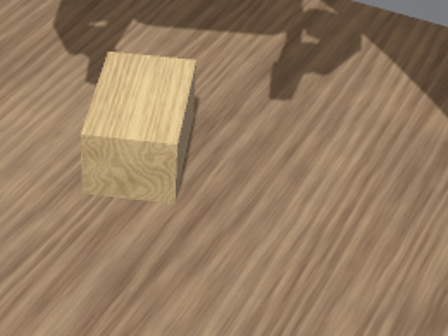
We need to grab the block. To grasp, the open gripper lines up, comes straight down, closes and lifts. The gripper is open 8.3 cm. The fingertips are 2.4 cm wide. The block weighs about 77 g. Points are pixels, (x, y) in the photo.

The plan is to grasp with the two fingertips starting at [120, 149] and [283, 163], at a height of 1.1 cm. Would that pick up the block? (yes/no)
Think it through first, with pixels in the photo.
Way in: a finger hits the block at [98, 121].
Answer: no
